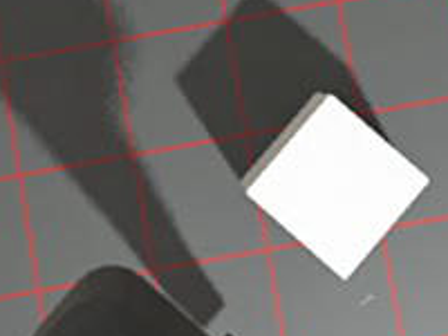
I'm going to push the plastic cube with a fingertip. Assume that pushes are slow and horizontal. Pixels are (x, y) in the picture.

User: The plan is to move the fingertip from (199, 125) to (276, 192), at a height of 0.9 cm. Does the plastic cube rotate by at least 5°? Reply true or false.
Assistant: true
